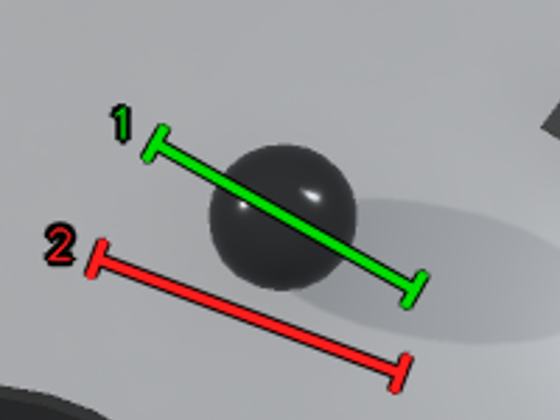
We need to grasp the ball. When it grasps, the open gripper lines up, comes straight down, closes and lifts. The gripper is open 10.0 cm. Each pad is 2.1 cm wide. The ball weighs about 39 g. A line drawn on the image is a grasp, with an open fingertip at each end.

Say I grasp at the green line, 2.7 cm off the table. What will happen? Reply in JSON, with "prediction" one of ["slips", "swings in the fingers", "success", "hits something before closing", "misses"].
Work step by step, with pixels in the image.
Open fingertips: [155, 143] and [414, 289]
Way in: clear.
The fingers overlap it by 2.2 cm from their tips.
Width at the pads: 4.8 cm
Once gripped, the pads press on it about 10° from head-on.
Weight: about 39 g
Center of mass: [281, 217], 0.1 cm horizontally from the middle of where it's gripped
The pads can hold that.
Answer: {"prediction": "success"}
